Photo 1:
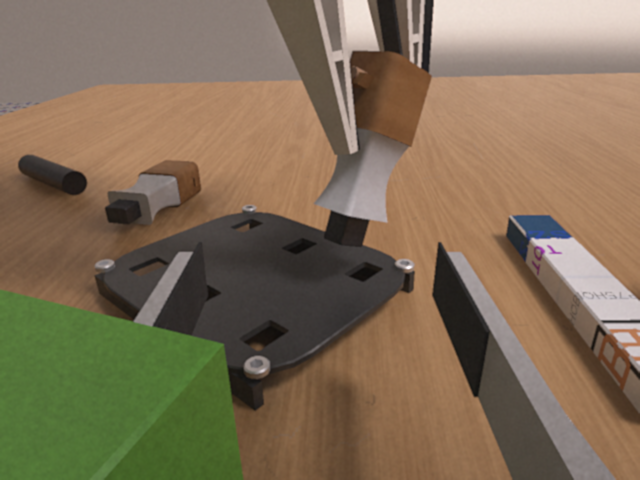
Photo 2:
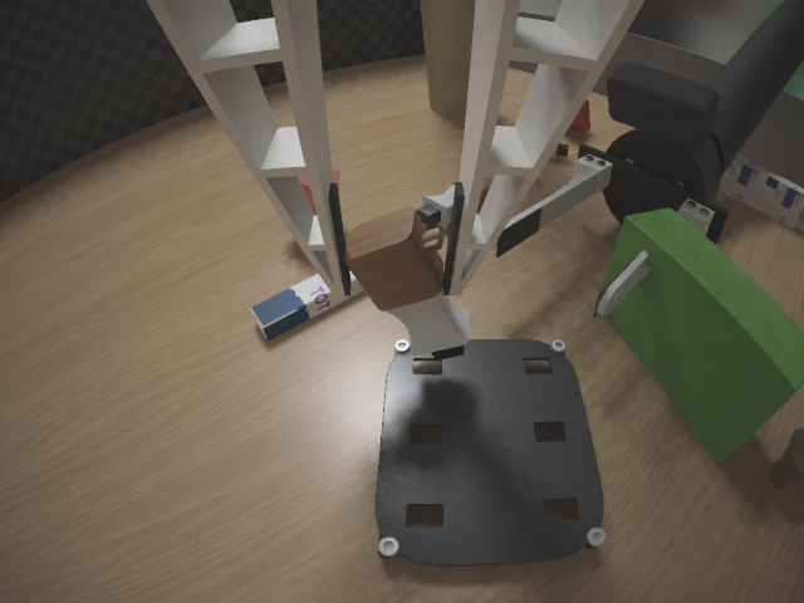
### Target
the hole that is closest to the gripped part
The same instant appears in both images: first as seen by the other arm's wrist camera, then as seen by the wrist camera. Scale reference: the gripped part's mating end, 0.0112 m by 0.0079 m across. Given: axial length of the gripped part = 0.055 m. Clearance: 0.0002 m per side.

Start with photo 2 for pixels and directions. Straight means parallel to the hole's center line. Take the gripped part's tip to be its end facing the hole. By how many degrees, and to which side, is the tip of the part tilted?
24° to the right

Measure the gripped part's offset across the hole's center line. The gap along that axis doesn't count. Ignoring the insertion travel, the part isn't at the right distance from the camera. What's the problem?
It's too close to the camera.

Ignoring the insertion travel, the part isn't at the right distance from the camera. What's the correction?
Move it farther from the camera.

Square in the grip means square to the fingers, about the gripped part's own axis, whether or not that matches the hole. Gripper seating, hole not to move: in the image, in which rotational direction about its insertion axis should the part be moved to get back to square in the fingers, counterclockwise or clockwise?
Counterclockwise

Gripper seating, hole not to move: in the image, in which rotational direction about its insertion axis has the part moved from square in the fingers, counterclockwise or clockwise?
Clockwise

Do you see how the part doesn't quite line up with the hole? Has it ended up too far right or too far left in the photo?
It's ended up too far right.

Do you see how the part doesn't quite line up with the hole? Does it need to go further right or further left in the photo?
It needs to go further left.
